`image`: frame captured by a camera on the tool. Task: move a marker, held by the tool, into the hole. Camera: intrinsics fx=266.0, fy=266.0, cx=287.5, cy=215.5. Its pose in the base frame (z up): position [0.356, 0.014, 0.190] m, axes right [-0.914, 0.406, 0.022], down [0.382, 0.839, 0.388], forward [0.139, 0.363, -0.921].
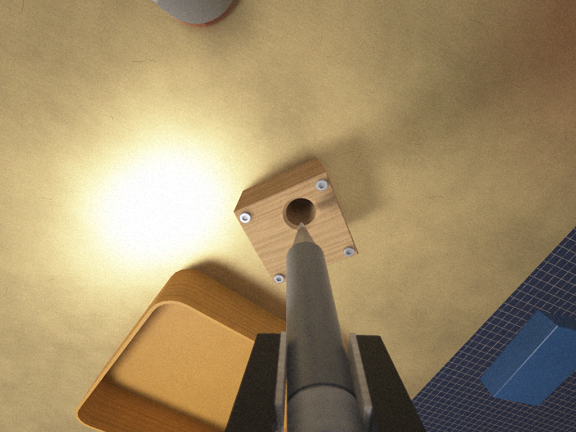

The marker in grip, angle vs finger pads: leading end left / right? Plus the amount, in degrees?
Left, 3°

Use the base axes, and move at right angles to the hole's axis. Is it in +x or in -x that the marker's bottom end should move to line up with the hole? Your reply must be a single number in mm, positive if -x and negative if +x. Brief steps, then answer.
Move right ≈ 0.8 mm, along [-0.97, 0.24, 0.00]
Move away from the camera ≈ -1.6 mm, along [0.24, 0.97, 0.00]
x: 0.8 × -0.97 + -1.6 × 0.24 = -1.2 mm
So: 1.2

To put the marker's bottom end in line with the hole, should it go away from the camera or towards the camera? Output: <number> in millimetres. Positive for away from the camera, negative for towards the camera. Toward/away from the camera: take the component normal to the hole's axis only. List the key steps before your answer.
Leading end at (301, 223), hole at (301, 213)
Gap along the axis ≈ 10.8 mm
Pushed straight in, it lands at (300, 216)
Its miss has a component of 2.5 px away from the camera
Scale that way ≈ 1.54 px/mm
Offset = 2.5 / 1.54 = 1.6 mm
So: -1.6

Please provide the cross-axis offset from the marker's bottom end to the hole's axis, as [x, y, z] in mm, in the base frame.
[-1.2, -1.4, 0.0]

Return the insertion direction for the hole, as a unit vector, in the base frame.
[0.00, 0.00, -1.00]

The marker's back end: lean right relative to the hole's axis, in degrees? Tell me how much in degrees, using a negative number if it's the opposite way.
-1

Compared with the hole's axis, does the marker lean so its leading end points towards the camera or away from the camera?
Towards

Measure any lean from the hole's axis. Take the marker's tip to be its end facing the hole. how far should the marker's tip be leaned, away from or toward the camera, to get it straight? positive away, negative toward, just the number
+4°
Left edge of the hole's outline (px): (286, 216)
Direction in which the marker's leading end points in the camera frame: [-0.01, -0.45, 0.89]
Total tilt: 4°
